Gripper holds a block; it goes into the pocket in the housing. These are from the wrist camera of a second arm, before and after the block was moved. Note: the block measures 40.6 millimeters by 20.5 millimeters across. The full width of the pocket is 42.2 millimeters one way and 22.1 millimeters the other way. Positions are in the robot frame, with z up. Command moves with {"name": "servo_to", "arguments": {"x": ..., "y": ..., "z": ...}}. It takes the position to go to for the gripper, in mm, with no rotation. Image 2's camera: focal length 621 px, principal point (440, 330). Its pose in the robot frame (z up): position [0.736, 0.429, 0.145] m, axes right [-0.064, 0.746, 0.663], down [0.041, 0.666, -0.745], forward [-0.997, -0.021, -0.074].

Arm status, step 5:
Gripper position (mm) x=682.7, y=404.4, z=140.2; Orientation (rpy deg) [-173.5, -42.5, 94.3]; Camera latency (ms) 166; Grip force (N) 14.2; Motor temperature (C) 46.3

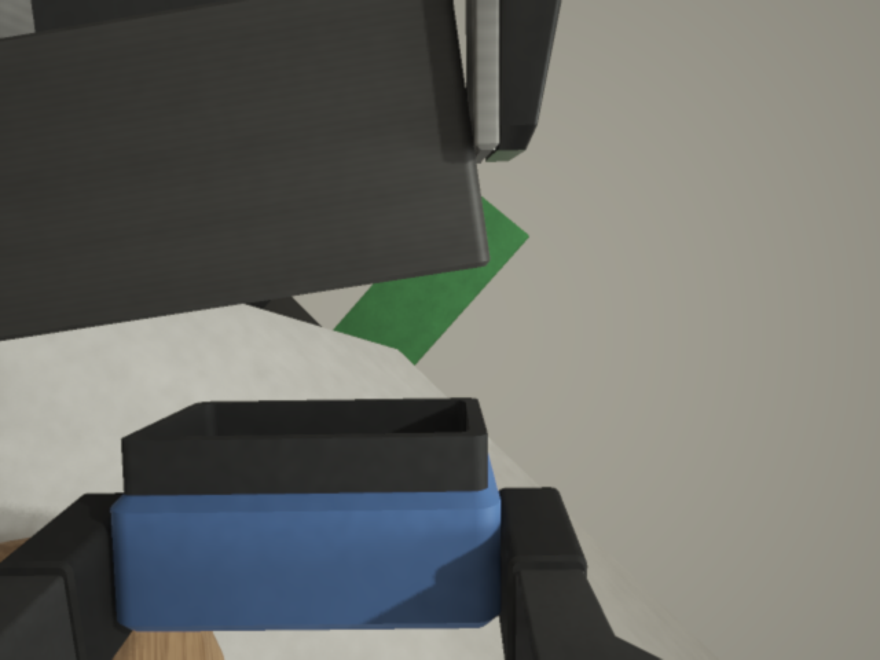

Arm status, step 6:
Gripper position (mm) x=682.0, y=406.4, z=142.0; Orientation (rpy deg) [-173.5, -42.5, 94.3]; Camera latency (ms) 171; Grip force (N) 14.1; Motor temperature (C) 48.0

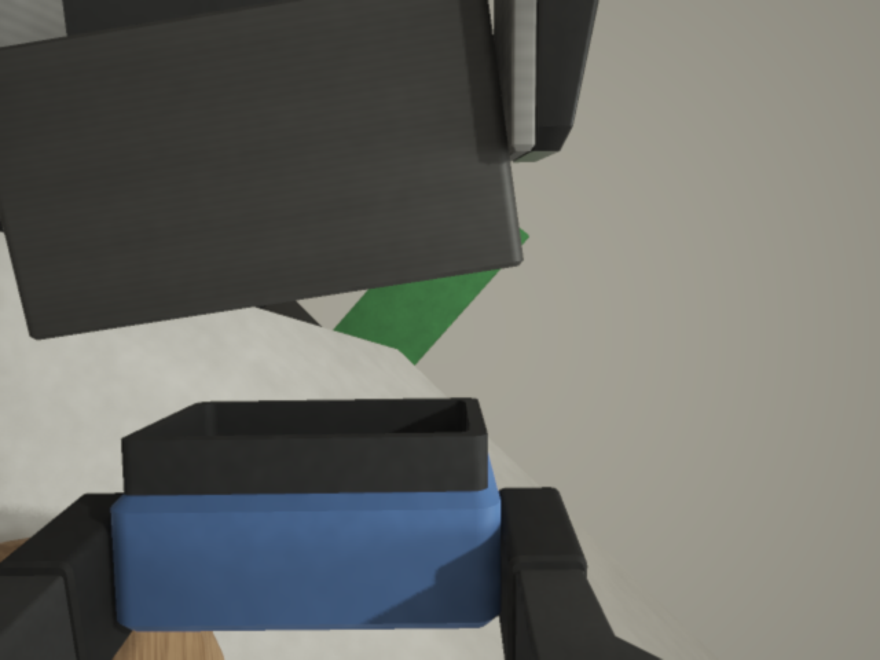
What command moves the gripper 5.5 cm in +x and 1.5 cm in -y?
{"name": "servo_to", "arguments": {"x": 737.0, "y": 391.4, "z": 142.0}}
